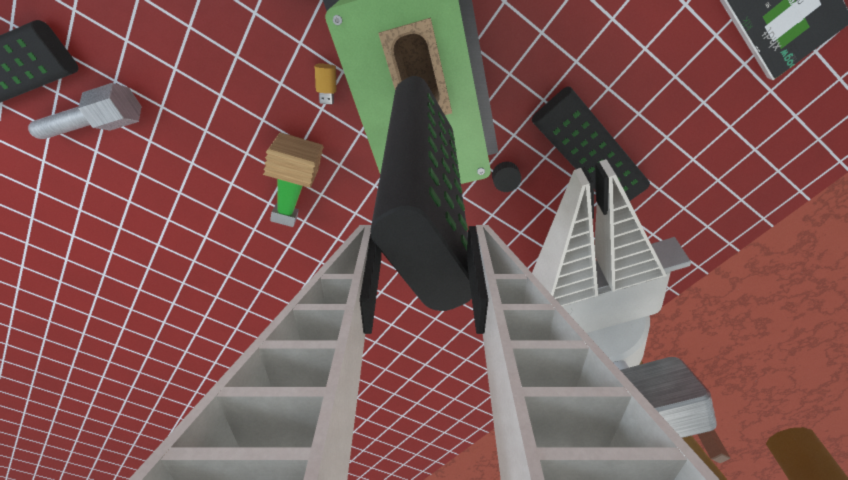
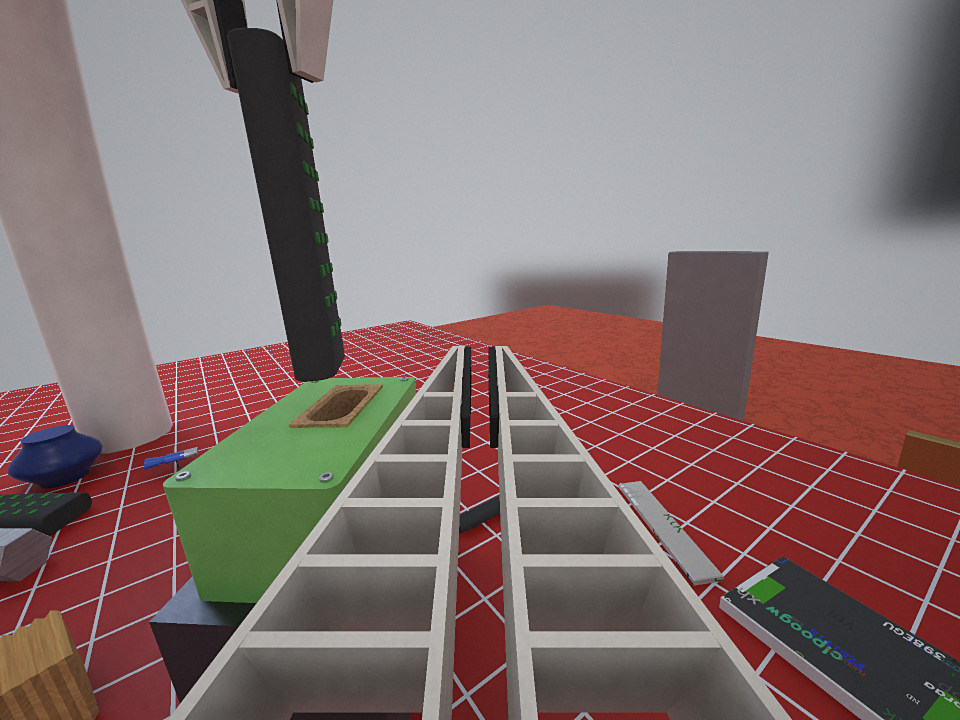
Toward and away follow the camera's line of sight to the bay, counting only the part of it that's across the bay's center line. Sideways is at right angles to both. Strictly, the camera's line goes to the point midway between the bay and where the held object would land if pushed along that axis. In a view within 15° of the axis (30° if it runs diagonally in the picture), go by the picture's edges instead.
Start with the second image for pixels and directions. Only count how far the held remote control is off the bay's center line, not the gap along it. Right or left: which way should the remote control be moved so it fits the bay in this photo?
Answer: right
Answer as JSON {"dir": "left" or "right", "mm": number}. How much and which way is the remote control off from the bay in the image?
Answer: {"dir": "left", "mm": 5}
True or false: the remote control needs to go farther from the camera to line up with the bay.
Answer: True
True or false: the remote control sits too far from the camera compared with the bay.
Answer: False
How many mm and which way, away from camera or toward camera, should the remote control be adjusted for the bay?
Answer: 12 mm away from the camera.
